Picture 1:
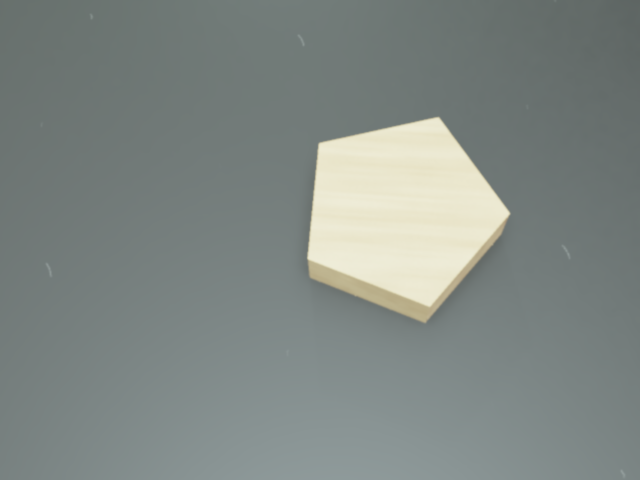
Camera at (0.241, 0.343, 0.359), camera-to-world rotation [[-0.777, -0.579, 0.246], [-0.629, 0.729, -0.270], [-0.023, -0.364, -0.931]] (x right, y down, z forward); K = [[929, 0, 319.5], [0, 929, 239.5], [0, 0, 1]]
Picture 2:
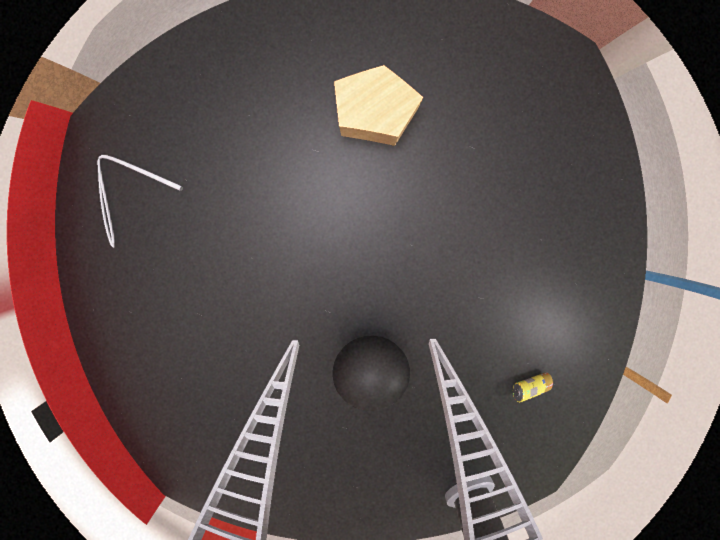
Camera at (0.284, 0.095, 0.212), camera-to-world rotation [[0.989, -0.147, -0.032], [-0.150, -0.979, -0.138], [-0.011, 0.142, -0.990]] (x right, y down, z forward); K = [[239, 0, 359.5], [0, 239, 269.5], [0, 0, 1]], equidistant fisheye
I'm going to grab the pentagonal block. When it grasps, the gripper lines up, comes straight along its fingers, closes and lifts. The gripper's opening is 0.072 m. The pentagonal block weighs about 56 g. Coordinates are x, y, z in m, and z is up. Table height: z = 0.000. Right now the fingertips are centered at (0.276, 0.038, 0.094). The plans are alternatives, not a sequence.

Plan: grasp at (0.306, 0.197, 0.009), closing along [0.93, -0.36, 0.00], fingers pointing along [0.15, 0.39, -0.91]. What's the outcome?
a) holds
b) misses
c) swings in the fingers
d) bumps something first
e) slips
a

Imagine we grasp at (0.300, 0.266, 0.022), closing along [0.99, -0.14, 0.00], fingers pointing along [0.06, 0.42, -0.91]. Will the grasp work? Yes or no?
No

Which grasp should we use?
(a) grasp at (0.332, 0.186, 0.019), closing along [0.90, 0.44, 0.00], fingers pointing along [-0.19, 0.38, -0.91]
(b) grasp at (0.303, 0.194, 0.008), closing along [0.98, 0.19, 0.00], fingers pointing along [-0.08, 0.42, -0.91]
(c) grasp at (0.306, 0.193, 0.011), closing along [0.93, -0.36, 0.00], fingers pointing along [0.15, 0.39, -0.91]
(c)

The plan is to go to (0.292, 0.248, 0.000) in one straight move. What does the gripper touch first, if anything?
The pentagonal block
